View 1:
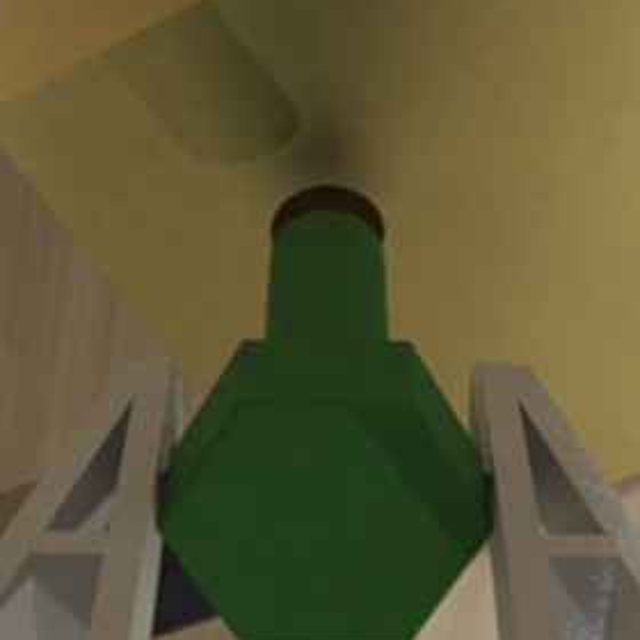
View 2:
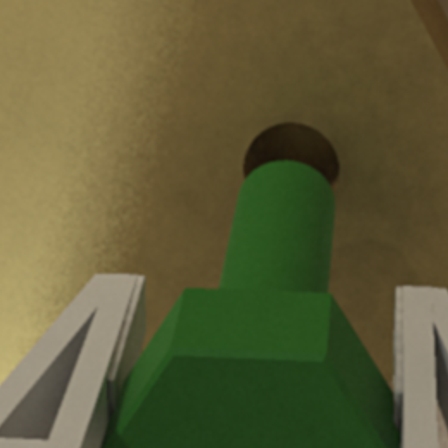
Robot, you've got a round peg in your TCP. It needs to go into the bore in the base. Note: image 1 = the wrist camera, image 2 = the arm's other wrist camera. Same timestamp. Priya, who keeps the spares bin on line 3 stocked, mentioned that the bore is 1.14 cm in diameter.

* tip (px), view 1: [327, 263]
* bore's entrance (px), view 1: [327, 232]
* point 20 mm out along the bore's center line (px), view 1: [331, 360]
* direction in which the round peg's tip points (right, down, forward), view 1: [-0.01, -0.49, 0.87]
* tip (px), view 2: [286, 205]
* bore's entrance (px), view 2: [291, 169]
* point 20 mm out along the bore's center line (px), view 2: [274, 219]
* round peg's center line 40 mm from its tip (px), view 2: [255, 414]
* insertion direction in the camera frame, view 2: [0.07, -0.18, 0.98]
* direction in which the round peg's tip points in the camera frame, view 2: [0.05, -0.37, 0.93]
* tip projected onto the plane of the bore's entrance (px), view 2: [292, 186]
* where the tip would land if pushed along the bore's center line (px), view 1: [325, 216]

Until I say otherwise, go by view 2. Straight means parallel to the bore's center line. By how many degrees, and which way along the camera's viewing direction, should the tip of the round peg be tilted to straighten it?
10° away from the camera

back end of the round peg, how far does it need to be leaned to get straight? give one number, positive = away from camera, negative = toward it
-10°

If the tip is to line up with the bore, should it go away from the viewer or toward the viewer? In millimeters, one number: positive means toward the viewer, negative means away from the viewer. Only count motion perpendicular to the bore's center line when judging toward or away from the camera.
1.9

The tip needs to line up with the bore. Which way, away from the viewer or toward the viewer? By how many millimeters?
toward, 1.9 mm

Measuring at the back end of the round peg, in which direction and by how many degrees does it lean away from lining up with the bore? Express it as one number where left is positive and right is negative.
-4°

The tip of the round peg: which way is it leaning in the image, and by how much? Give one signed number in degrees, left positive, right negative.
4°

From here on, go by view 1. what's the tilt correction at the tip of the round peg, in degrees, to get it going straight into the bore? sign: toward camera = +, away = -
+11°

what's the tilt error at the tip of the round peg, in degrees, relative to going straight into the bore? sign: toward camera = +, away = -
-11°

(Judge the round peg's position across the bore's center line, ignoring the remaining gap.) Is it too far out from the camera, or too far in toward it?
Too far in toward the camera, 2.0 mm.

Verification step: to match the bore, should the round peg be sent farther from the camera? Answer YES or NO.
YES
